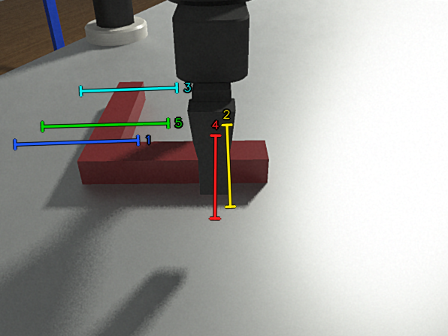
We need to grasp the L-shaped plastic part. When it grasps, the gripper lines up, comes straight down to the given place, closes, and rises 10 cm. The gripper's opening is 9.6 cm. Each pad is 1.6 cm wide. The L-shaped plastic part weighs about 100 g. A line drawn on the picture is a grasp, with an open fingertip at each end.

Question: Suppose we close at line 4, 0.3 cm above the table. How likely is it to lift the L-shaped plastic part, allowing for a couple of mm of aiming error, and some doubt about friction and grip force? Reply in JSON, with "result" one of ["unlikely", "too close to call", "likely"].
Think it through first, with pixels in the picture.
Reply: Open fingertips: [214, 218] and [215, 135]
Way in: clear.
The fingers overlap it by 1.7 cm from their tips.
Width at the pads: 2.3 cm
Once gripped, the pads press on it head-on.
Weight: about 100 g
Center of mass: [147, 139], 6.1 cm horizontally from the middle of where it's gripped
The pads can hold that.
Answer: {"result": "likely"}
